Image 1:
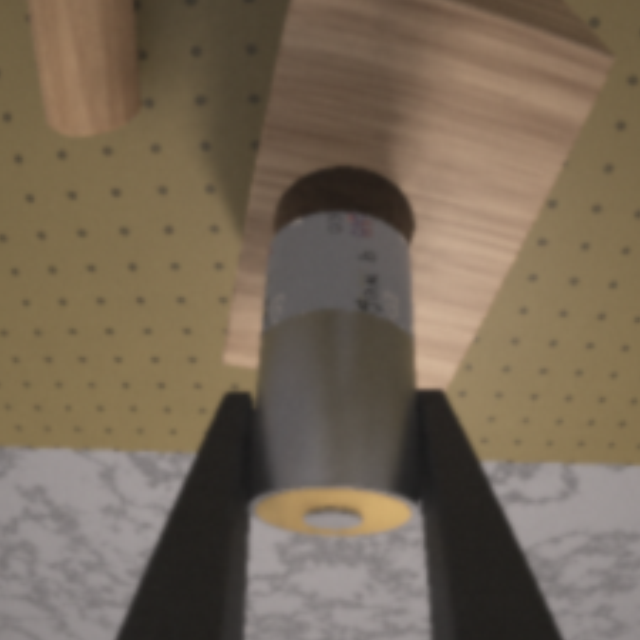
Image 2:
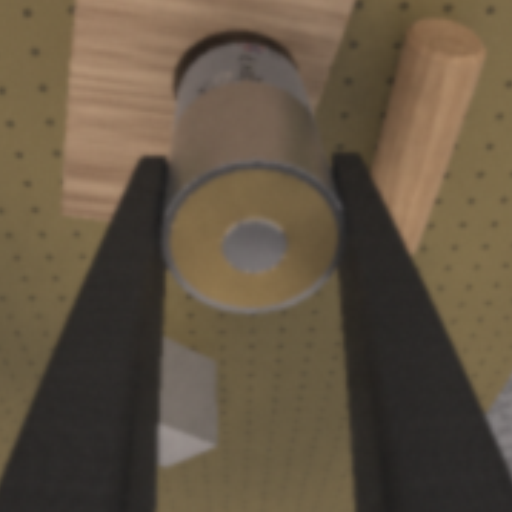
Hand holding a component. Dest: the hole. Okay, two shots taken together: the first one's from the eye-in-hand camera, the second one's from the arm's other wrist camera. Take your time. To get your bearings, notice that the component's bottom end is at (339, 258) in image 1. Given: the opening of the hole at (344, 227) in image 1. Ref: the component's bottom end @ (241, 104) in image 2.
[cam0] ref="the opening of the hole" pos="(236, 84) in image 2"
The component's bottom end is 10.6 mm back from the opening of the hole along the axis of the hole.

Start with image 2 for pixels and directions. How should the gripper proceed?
Swing the component's tail end 14 degrees away from the camera, pivoting on its tip. Move the component 1.0 mm left and 1.5 mm away from the camera. Then slide it straight in.
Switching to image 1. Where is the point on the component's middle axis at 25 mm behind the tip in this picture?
(337, 350)
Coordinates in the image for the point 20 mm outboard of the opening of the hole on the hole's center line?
(343, 278)
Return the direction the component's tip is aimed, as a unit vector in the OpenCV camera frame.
[0.03, -0.92, 0.39]
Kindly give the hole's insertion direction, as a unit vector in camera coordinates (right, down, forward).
[0.03, -0.80, 0.60]
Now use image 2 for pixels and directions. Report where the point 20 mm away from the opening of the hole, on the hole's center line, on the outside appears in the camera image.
(239, 133)
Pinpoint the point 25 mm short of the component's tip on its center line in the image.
(245, 149)
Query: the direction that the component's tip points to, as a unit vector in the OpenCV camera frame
[-0.04, -0.53, 0.85]
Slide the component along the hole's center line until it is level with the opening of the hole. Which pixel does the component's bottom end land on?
(240, 79)
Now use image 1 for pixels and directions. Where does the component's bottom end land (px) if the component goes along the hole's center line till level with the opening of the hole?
(339, 232)
